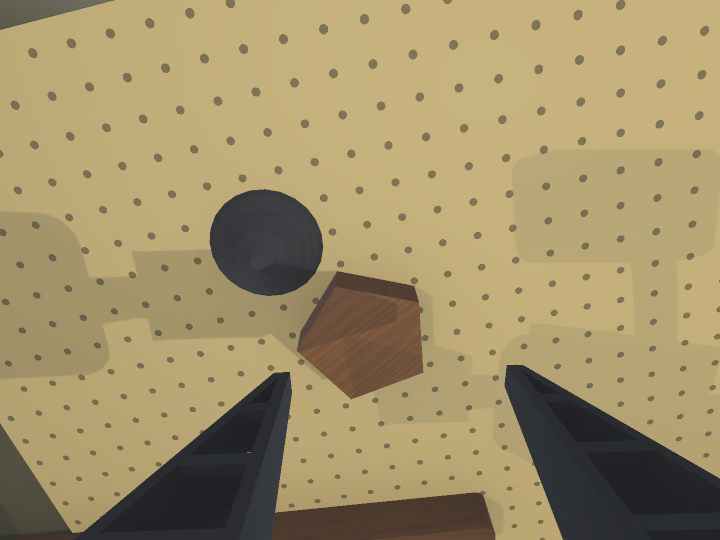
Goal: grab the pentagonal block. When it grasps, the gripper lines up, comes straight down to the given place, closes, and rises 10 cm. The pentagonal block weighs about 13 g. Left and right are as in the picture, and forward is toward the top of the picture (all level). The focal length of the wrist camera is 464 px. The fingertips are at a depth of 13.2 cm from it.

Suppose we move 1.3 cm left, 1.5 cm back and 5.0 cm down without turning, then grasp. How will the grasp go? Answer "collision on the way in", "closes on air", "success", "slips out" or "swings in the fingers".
success
